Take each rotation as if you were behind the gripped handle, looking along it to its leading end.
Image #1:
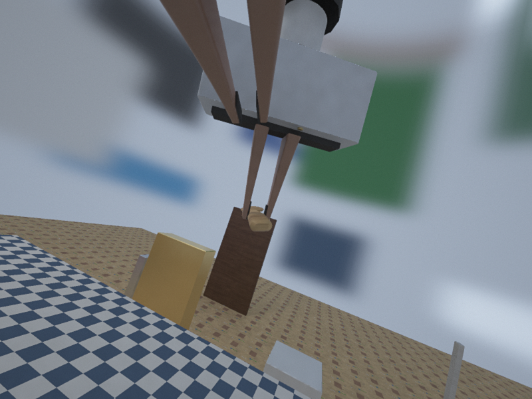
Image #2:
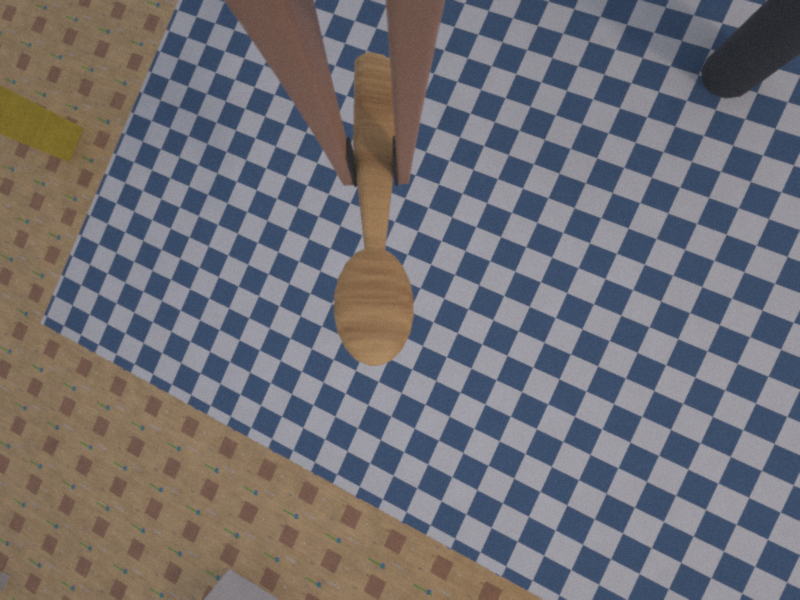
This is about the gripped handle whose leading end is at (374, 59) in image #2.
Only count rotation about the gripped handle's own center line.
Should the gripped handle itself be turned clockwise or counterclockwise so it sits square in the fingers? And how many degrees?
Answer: 14° counterclockwise

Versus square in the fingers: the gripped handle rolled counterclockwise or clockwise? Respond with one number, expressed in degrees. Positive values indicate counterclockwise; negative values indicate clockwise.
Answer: -14
